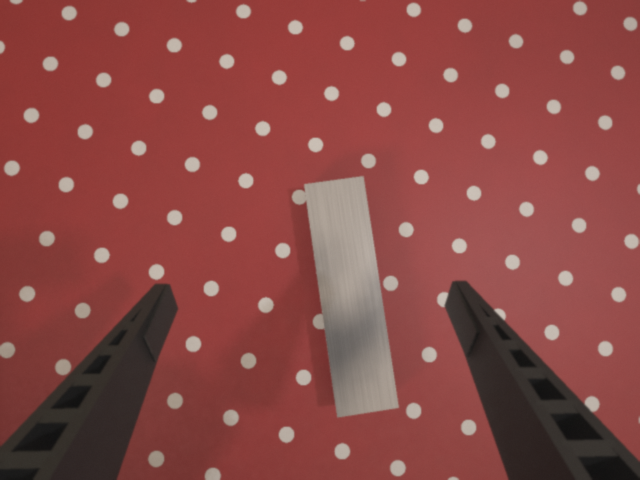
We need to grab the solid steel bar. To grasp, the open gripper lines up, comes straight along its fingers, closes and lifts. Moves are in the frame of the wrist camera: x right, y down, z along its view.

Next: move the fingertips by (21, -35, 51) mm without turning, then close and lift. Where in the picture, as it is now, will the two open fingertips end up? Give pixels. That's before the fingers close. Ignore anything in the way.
(258, 211) and (451, 210)

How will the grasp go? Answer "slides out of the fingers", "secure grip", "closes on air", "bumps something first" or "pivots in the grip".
closes on air
